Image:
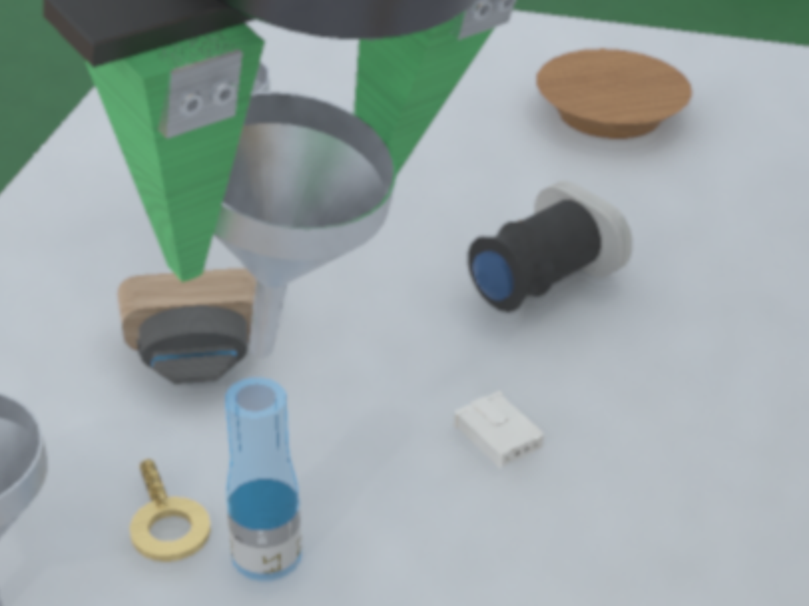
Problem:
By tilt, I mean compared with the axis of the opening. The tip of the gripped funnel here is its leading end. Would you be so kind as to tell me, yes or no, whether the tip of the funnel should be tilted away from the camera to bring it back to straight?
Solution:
No
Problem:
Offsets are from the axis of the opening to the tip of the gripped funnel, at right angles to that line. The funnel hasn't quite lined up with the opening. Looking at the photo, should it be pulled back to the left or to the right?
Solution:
It should be pulled back to the left.
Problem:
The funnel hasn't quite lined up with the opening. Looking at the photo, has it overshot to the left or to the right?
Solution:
It has overshot to the right.
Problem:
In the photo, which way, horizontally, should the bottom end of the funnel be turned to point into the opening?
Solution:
Right
